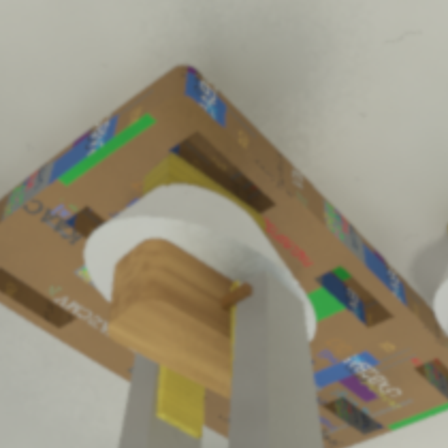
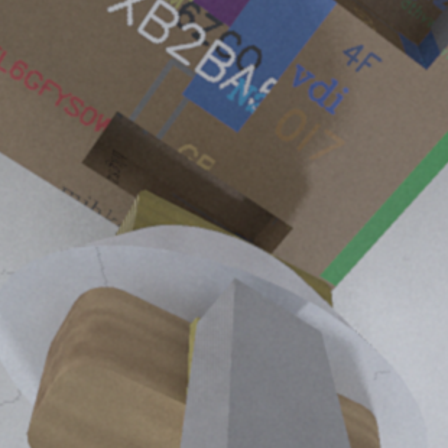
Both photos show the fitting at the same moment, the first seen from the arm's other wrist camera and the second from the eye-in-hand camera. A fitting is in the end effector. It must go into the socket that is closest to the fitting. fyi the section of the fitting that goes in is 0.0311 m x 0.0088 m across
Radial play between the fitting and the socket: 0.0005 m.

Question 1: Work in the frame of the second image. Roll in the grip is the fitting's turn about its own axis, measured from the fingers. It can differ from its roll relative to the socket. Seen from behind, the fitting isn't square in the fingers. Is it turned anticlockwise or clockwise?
anticlockwise
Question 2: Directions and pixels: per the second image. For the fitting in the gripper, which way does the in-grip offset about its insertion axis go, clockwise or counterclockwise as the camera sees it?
counterclockwise
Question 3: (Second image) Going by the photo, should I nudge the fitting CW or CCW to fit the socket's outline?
Nudge it 6° CW.
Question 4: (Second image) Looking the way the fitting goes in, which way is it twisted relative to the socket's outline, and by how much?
Counterclockwise, 6°
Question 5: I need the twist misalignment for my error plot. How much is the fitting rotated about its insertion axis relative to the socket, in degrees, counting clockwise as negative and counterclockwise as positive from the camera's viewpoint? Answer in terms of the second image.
6°
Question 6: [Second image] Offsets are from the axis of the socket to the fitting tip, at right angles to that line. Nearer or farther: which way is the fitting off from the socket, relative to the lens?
Farther
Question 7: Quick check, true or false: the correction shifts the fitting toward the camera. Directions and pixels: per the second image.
True
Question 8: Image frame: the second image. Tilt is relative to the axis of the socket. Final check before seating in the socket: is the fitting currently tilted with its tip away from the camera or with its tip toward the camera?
It is tilted with its tip 2° toward the camera.
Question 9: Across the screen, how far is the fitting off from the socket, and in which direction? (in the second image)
5.3 mm to the right
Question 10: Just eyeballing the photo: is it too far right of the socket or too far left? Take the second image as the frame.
It's too far right.
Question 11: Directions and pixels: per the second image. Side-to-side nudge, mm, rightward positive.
-5.3 mm
